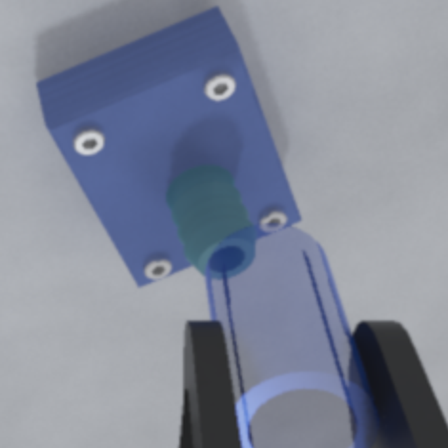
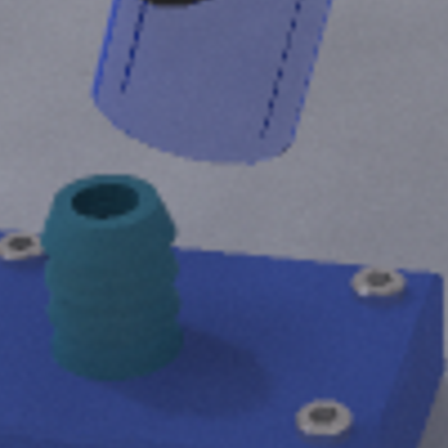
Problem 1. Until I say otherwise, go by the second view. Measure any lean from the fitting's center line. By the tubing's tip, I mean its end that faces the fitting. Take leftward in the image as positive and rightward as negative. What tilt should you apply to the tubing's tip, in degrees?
-16°

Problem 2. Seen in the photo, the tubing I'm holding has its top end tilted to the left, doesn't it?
No

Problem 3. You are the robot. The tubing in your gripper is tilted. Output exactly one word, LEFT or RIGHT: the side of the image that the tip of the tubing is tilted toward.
LEFT

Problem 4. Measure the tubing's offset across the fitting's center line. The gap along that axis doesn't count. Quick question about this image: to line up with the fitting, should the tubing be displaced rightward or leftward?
It should be displaced leftward.

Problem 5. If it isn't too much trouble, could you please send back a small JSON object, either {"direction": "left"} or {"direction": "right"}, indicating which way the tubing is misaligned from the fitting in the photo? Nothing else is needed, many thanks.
{"direction": "right"}

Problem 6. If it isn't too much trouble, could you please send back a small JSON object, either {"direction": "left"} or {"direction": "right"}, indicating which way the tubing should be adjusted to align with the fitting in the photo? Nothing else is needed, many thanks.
{"direction": "left"}

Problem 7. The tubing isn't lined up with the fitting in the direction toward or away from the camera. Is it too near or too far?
Too near

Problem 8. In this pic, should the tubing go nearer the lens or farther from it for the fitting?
Farther

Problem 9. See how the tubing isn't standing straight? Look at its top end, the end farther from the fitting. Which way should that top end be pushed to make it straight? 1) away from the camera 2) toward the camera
2

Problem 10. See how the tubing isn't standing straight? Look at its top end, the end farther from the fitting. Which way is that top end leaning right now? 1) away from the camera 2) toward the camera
1

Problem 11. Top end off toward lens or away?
away
